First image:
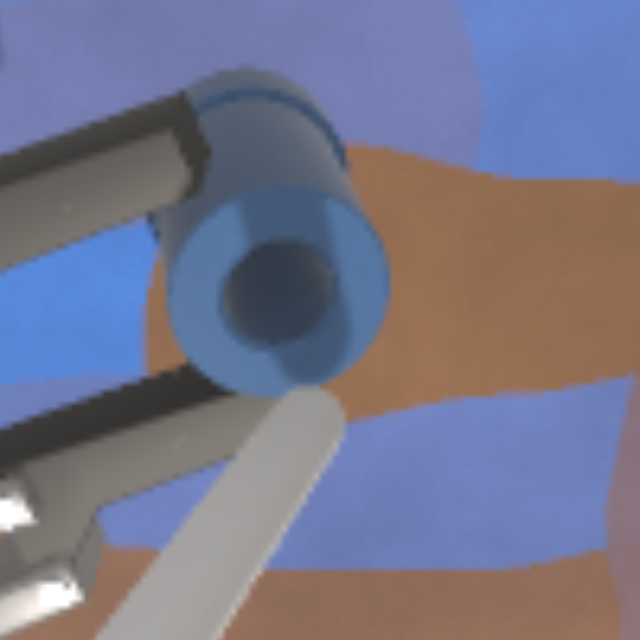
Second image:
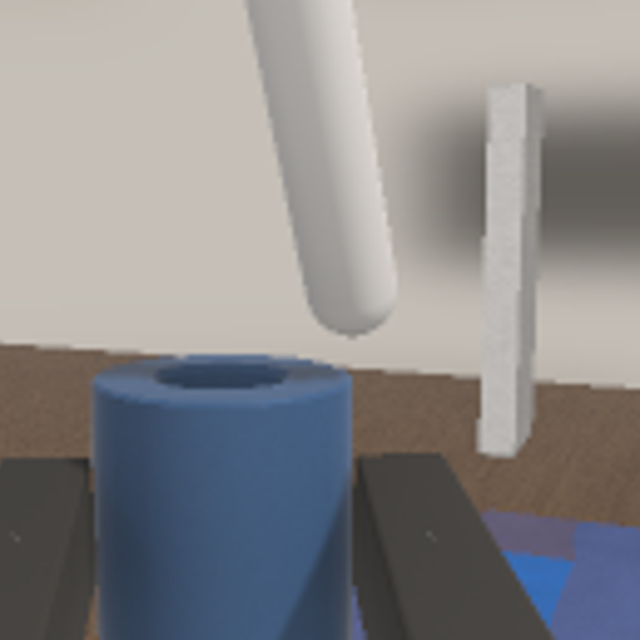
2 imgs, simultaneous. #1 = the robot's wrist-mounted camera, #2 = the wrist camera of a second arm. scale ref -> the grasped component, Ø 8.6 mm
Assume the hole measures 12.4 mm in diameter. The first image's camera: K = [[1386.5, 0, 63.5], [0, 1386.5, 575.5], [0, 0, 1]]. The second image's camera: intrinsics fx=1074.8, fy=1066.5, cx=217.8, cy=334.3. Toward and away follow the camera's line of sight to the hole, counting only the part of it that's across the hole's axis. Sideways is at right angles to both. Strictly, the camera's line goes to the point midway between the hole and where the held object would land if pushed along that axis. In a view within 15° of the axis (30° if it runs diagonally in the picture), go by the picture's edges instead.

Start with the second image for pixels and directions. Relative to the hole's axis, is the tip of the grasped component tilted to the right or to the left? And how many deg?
right, 11°

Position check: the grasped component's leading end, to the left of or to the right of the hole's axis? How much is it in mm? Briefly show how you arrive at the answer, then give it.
Tip at [358, 329], hole at [221, 375]
Gap along the axis ≈ 4.6 mm
Pushed straight in, it lands at [358, 375]
Its miss has a component of 136.4 px to the right
Scale that way ≈ 10.28 px/mm
Offset = 136.4 / 10.28 = 13.3 mm
Final answer: right, 13.3 mm

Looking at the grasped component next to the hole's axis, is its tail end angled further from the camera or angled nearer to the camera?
nearer
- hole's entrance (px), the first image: [278, 296]
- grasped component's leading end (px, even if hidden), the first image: [316, 411]
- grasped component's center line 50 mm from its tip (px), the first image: [178, 611]
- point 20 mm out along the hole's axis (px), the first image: [300, 366]
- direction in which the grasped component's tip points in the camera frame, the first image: [0.39, -0.45, 0.81]
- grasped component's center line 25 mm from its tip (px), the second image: [312, 78]
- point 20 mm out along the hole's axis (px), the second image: [219, 170]
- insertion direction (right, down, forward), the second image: [0.01, 0.99, 0.15]
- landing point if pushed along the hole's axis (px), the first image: [310, 395]

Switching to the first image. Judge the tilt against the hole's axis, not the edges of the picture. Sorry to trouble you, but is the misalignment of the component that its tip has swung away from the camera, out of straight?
Yes

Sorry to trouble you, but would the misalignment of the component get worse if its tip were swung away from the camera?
Yes

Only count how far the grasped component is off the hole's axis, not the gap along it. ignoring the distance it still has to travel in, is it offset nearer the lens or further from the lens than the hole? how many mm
further from the lens, 13.3 mm

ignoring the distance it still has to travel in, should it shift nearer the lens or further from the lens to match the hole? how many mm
nearer the lens, 13.3 mm
